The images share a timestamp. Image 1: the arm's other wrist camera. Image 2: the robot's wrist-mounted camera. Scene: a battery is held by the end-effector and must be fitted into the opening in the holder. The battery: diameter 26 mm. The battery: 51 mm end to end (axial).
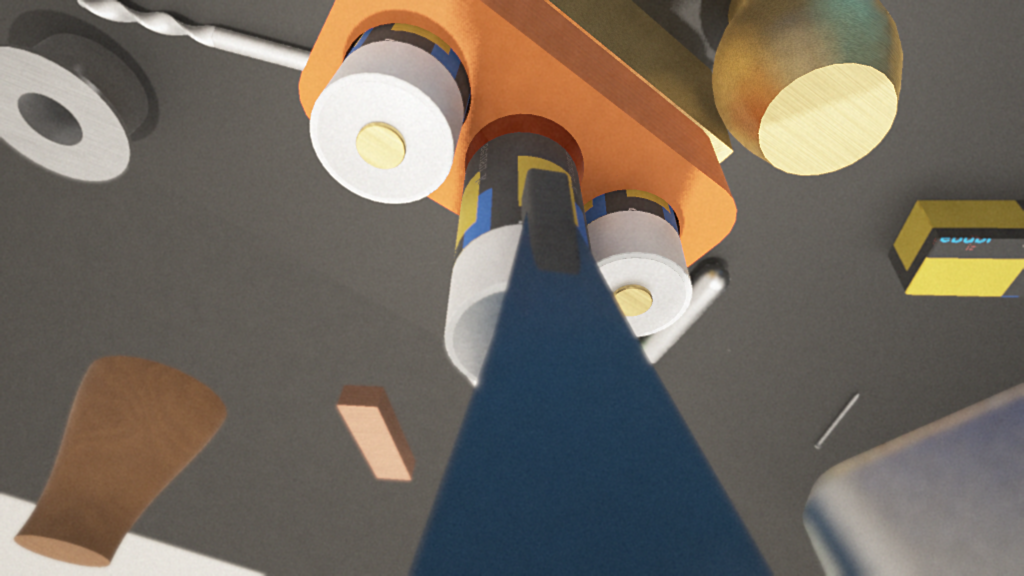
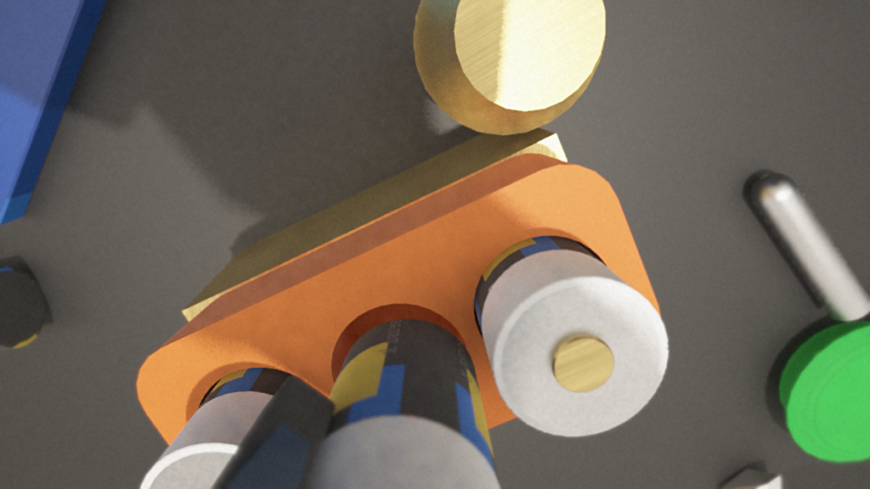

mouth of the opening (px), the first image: [524, 169]
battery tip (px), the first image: [521, 184]
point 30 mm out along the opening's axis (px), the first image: [516, 253]
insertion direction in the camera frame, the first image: [0.06, -0.68, 0.73]
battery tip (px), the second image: [408, 382]
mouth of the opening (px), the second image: [400, 368]
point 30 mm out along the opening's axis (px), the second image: [390, 476]
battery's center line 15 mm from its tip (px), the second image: [404, 425]
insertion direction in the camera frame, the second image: [-0.02, -0.25, 0.97]
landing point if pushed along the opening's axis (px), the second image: [409, 374]
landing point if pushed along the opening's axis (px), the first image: [522, 177]
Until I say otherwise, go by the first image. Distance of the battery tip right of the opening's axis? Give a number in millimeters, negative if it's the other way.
0
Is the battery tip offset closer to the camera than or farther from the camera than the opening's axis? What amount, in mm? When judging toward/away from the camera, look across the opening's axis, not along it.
2 mm farther
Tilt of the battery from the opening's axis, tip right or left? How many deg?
3° left
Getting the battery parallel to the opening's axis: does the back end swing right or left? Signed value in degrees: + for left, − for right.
3
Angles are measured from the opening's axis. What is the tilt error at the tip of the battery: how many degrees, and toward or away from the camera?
3° away from the camera
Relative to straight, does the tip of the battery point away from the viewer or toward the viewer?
away
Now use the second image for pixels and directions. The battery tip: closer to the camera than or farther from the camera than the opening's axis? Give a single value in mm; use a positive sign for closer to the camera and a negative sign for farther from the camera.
-1
